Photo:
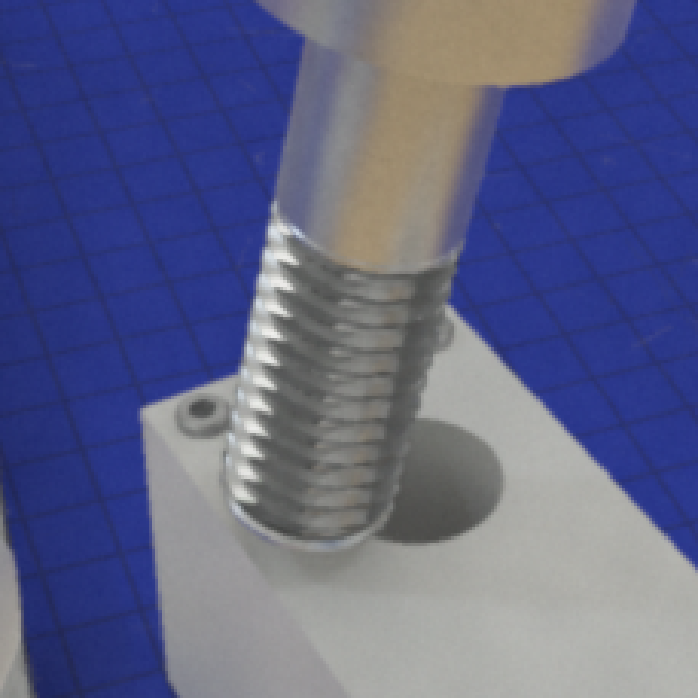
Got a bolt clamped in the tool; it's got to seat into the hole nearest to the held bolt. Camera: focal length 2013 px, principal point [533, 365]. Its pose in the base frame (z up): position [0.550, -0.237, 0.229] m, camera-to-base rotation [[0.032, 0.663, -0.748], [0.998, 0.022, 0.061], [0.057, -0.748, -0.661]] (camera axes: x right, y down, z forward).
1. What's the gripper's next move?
Swing the bolt's tail end 11 degrees left, pivoting on its leading end. Move the bolt 12.4 mm right and 7.2 mm away from the camera. Then guide it straight in.
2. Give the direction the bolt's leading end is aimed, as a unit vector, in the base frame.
[0.03, -0.18, -0.98]
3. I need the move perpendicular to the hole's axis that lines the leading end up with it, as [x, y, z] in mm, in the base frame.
[-7.6, 12.2, 0.0]
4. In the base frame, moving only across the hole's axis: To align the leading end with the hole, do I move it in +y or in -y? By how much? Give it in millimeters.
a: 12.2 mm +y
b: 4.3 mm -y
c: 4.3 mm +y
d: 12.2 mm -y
a
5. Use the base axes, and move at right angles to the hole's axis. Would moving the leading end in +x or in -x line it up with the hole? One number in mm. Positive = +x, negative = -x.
-7.6
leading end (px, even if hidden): [305, 492]
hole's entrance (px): [414, 478]
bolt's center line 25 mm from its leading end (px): [345, 322]
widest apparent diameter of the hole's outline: 179 px
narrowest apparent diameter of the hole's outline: 126 px
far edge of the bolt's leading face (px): [306, 438]
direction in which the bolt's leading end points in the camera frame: [-0.24, 0.75, 0.62]
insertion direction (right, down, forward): [-0.06, 0.75, 0.66]
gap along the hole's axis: 4.9 mm
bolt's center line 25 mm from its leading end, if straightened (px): [300, 322]
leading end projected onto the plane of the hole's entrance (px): [306, 523]
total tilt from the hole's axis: 11 degrees
